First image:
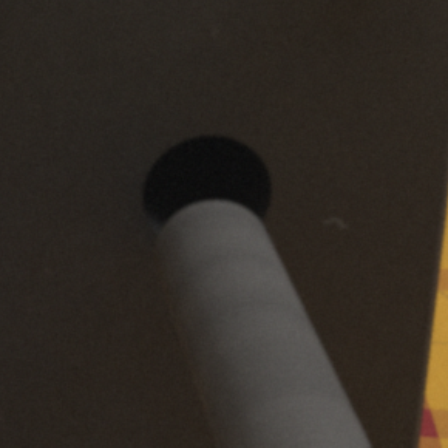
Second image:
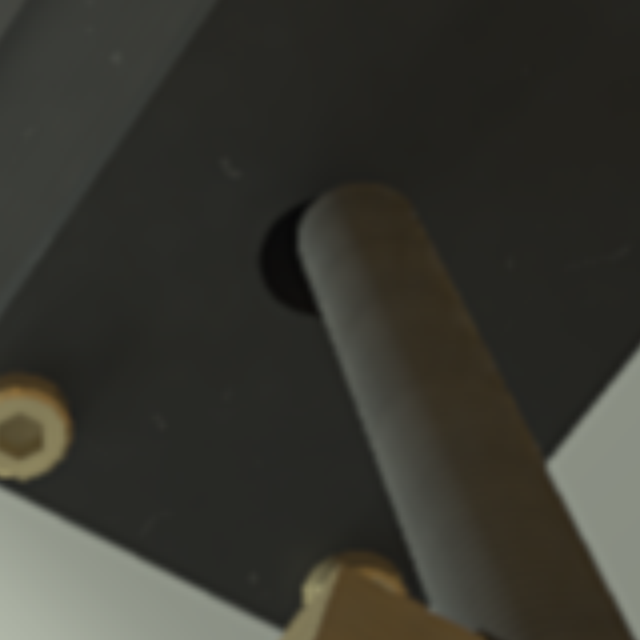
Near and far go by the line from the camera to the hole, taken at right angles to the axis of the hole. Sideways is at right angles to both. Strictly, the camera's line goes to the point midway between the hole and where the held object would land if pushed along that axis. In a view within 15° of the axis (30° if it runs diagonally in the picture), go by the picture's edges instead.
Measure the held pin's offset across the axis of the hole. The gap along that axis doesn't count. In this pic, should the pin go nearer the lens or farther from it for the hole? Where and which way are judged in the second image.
Farther
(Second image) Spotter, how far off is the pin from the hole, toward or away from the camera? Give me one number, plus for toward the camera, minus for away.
+2 mm
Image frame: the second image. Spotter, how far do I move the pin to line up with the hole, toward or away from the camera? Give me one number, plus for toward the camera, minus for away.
-2 mm
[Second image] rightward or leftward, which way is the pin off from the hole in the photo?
rightward
